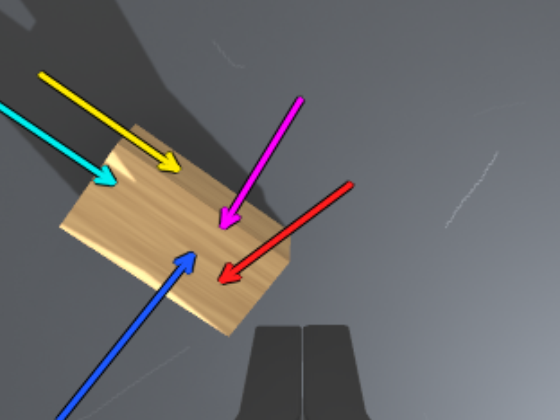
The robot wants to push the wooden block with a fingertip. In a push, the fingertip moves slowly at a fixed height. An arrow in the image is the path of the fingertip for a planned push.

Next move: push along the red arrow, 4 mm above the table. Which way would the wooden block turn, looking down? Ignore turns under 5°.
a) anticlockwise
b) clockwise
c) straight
b

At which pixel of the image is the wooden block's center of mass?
(181, 229)

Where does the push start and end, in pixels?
From (350, 184) to (222, 280)
